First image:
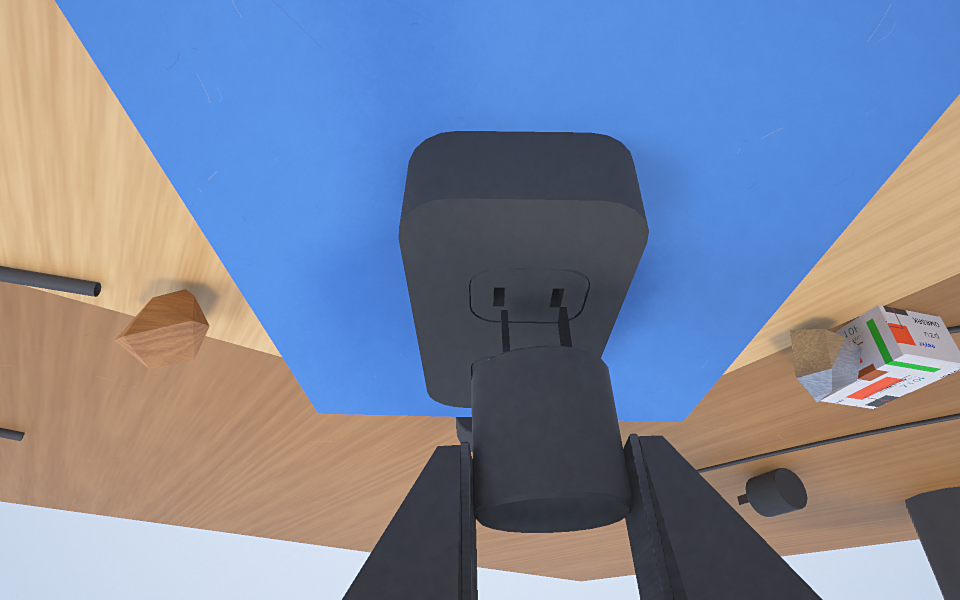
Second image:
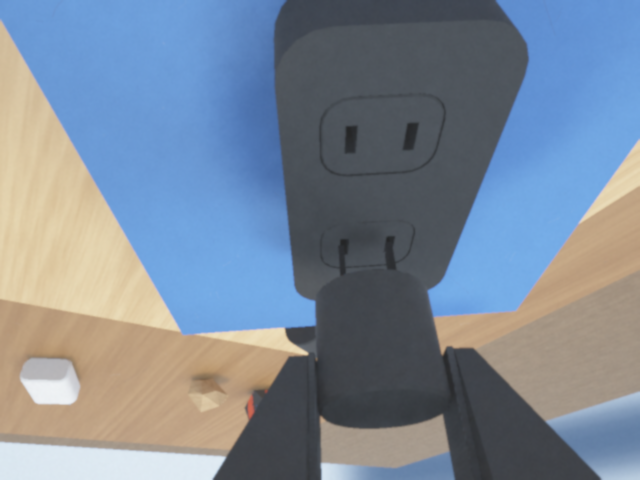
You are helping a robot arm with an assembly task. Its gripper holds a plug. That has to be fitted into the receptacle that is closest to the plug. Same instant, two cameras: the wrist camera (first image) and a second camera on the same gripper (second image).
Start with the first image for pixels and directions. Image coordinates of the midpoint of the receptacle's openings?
(527,297)
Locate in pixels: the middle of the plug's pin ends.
(533,315)
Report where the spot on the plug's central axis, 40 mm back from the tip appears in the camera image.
(551,503)
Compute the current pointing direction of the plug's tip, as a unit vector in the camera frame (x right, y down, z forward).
[-0.02, -0.82, 0.57]
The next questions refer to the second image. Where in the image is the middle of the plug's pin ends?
(364,249)
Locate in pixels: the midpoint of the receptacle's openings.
(366,245)
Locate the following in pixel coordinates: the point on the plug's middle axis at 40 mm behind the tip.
(382,400)
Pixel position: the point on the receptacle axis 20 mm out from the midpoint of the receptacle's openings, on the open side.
(378,308)
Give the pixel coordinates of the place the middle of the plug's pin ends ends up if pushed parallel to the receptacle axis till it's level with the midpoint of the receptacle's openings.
(363,240)
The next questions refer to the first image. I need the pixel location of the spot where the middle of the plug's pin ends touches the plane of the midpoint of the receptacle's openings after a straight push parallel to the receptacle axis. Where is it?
(532,303)
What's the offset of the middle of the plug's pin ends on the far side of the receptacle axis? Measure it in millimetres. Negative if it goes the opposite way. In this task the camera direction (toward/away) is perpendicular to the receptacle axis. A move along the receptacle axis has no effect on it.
2.5
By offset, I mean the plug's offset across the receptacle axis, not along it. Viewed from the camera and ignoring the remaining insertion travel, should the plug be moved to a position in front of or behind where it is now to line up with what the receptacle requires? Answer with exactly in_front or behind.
in_front
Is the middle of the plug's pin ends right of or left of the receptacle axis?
right
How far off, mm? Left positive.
-1.0 mm
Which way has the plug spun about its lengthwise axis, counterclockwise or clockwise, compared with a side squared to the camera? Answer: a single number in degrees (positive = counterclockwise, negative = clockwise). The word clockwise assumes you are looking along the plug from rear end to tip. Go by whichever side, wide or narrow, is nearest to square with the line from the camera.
-5
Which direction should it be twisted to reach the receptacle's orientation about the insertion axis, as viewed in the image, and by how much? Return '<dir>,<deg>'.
clockwise,3
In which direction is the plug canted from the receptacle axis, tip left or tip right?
left
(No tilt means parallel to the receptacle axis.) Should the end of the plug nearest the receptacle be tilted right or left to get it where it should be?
right
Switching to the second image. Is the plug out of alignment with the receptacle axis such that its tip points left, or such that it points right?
right
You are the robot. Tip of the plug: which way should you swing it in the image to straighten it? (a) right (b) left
b
